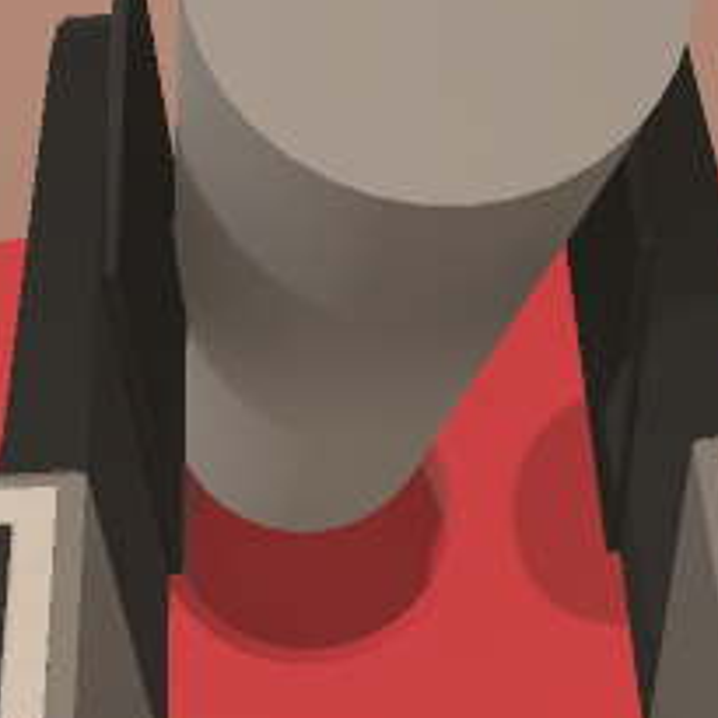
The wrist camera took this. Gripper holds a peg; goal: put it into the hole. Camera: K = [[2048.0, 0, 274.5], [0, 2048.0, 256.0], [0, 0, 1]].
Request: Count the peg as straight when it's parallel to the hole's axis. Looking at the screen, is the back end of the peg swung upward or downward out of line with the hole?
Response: downward
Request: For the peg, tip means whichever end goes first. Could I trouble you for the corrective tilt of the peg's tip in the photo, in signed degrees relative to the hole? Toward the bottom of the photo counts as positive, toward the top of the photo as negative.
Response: +3°
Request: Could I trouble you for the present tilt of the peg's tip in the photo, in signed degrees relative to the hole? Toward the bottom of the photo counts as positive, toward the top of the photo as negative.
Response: -3°
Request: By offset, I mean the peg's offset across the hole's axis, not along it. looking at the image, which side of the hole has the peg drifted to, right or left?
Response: right
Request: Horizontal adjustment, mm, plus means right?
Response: -0.7 mm
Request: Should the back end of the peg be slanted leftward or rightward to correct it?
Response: It should be slanted leftward.
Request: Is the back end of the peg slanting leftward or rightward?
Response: It slants rightward.
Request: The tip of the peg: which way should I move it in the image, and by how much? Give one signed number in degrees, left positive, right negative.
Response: -7°
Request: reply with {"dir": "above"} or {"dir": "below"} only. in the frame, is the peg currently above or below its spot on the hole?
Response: {"dir": "above"}
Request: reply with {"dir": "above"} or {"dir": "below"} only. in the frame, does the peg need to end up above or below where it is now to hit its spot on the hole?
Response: {"dir": "below"}
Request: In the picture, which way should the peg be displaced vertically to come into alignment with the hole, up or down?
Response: Down
